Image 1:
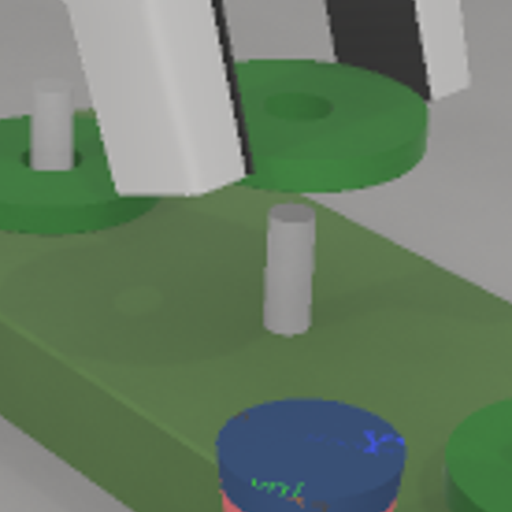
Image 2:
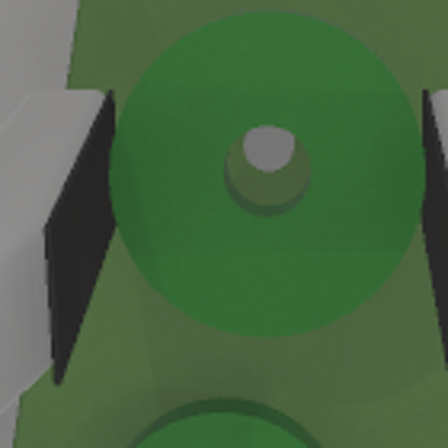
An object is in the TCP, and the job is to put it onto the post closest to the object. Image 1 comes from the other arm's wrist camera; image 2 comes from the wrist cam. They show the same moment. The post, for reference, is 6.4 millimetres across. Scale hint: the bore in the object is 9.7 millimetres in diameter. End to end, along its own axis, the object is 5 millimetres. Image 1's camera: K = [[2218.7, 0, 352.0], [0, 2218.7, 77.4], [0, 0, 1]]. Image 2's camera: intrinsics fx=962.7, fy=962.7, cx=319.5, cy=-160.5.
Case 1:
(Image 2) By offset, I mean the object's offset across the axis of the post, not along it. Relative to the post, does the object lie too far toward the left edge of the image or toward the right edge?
It lies too far toward the right edge.

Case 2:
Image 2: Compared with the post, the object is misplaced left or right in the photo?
Right
